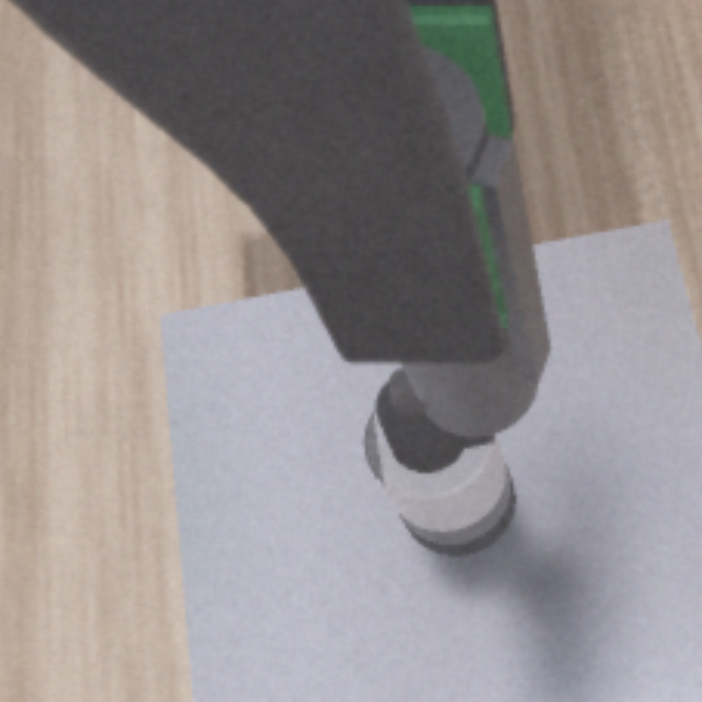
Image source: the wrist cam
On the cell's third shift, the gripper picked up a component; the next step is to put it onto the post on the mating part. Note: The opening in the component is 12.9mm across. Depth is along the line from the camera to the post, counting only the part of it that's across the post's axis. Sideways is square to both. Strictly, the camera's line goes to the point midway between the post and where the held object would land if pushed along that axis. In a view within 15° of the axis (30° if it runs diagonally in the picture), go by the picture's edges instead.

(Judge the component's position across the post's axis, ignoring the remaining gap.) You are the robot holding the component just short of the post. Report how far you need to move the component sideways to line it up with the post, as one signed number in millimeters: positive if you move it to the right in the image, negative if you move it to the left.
-9.4 mm
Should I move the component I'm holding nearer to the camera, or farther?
I should move it farther.
